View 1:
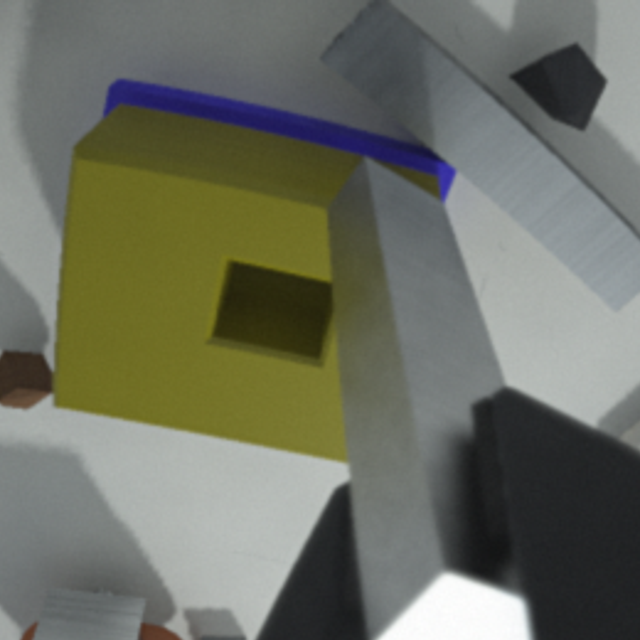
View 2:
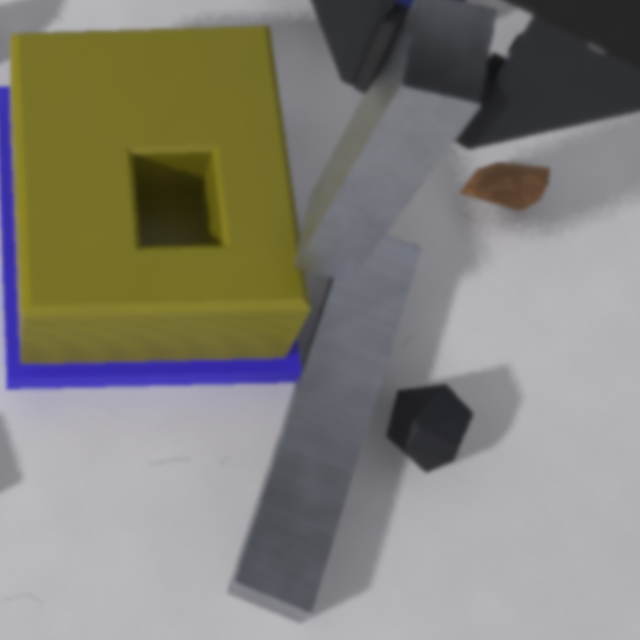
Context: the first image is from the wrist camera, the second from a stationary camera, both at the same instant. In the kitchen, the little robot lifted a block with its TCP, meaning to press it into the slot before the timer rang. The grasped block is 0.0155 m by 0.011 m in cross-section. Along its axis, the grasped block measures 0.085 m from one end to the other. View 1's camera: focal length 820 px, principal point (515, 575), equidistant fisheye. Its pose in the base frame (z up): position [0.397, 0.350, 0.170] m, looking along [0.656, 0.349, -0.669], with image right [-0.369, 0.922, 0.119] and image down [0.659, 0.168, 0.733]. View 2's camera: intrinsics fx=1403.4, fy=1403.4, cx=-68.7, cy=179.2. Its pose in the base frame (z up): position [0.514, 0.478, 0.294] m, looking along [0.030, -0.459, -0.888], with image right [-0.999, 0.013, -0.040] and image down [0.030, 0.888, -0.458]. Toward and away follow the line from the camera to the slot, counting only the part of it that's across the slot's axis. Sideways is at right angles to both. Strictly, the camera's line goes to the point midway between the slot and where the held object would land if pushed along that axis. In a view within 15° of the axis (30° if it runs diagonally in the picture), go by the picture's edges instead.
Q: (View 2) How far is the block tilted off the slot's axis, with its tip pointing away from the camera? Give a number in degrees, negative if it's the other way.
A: +7
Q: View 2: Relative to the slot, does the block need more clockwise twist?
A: No.
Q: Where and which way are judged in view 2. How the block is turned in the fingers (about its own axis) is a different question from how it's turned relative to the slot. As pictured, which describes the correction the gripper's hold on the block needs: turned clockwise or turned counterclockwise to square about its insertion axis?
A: It needs to be turned clockwise.
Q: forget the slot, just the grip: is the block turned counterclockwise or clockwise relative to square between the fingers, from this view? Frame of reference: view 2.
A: counterclockwise
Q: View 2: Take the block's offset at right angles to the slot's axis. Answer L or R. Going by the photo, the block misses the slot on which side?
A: R
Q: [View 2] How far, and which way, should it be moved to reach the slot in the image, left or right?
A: 30.6 mm left
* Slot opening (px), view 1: (274, 313)
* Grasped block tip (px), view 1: (385, 205)
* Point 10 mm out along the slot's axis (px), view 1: (267, 341)
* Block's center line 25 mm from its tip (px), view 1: (401, 279)
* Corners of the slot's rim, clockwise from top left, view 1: (226, 261), (341, 287), (319, 362), (210, 339)
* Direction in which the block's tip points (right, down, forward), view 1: [-0.21, -0.77, 0.61]
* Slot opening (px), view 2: (177, 196)
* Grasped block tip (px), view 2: (329, 238)
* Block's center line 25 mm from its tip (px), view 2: (357, 194)
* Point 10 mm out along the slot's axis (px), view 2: (183, 173)
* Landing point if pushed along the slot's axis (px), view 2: (323, 250)
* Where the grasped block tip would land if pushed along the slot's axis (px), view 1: (385, 193)
